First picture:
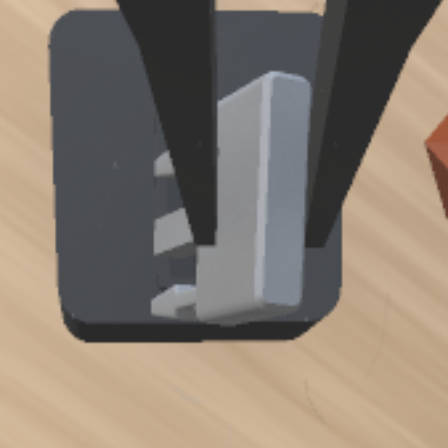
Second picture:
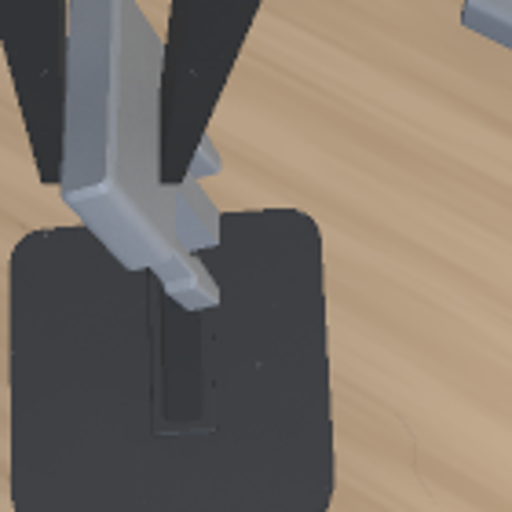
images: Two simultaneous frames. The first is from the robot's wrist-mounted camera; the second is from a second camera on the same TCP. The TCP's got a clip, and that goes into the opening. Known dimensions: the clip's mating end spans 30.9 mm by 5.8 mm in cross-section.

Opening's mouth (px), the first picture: (185, 194)
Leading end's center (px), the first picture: (167, 240)
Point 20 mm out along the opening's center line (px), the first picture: (194, 164)
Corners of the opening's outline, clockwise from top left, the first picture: (165, 107), (201, 108), (205, 278), (169, 278)
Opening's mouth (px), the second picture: (180, 337)
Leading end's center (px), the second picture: (204, 233)
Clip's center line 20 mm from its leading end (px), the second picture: (156, 171)
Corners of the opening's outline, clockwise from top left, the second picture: (158, 257), (197, 254), (203, 420), (163, 423)
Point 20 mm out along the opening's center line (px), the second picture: (176, 285)
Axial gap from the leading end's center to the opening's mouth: 14.7 mm
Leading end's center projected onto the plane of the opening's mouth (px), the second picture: (205, 274)
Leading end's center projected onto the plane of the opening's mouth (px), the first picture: (162, 256)
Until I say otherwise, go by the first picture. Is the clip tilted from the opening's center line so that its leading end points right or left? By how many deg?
21° left
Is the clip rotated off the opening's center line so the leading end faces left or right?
Left
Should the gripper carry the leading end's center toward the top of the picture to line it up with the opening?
Yes
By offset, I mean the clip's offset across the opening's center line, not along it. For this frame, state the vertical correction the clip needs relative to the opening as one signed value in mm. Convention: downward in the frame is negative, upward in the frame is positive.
+12.0 mm
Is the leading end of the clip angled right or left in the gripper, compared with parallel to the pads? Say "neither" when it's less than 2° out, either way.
Left
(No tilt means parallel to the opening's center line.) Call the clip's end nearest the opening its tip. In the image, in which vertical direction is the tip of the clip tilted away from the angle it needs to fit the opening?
Up
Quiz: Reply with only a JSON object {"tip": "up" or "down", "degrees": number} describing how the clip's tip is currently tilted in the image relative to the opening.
{"tip": "up", "degrees": 2}
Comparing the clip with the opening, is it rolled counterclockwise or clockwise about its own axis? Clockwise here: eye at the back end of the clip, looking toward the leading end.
Clockwise
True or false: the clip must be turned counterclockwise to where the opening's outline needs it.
True
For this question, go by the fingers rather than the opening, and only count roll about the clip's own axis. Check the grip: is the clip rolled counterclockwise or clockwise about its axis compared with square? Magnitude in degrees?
1° clockwise
